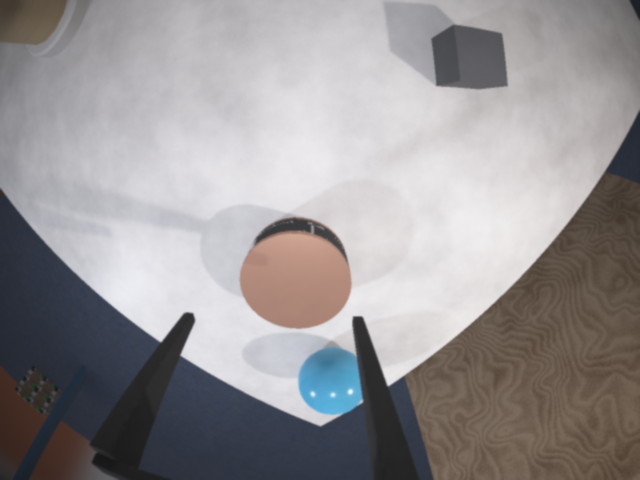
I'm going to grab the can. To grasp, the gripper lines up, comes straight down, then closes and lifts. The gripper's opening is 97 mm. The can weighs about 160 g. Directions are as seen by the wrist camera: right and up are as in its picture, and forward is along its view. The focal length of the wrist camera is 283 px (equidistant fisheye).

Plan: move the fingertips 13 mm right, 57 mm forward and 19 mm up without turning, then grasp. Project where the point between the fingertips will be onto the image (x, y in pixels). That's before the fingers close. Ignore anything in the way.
[298, 276]

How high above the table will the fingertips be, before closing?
25 mm

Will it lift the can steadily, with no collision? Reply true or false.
true

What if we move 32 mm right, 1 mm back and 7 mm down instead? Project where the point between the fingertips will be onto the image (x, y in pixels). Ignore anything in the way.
[324, 333]

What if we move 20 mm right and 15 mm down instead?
[304, 344]

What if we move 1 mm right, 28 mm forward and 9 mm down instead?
[279, 321]

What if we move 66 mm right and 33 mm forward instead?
[371, 307]

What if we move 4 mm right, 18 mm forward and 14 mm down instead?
[280, 332]

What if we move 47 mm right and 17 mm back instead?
[352, 329]

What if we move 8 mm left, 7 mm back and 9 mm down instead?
[255, 337]

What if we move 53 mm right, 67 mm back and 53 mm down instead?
[374, 469]
